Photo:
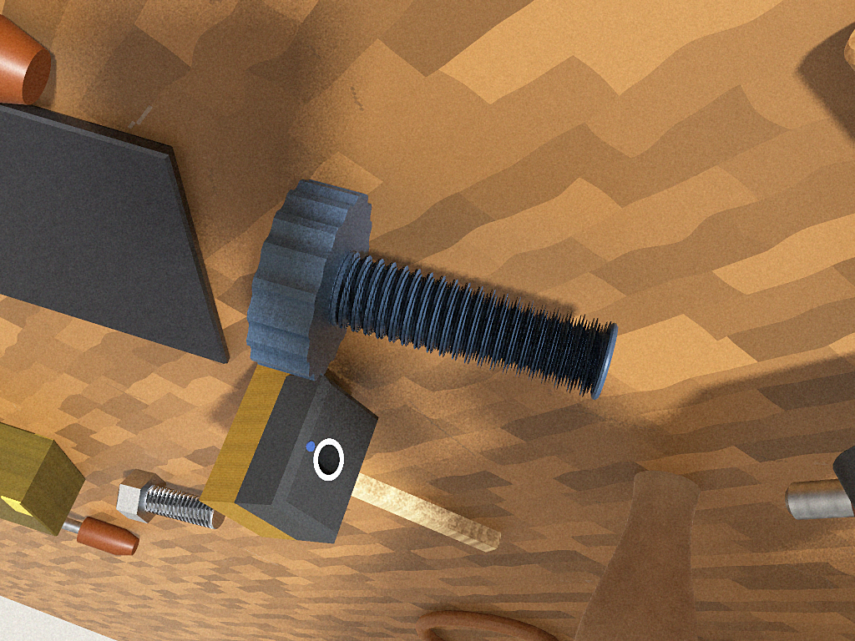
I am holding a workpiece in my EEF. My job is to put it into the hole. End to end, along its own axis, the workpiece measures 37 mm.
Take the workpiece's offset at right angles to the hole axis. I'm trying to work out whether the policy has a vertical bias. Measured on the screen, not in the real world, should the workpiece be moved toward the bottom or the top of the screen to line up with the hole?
Top
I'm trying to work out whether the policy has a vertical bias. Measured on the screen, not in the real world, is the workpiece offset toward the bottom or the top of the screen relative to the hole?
Bottom
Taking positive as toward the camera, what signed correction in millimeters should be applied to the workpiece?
+10.3 mm
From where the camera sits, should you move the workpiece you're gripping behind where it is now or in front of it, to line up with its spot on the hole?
In front
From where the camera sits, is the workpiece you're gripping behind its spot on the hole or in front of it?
Behind
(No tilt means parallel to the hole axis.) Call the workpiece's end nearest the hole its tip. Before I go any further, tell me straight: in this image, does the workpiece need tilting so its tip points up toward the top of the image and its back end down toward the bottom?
Yes
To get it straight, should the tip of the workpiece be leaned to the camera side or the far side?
Lean it 4.4° to the camera side.
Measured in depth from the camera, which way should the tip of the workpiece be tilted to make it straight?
Toward the camera
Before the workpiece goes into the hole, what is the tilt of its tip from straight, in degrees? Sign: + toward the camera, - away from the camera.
-4.4°
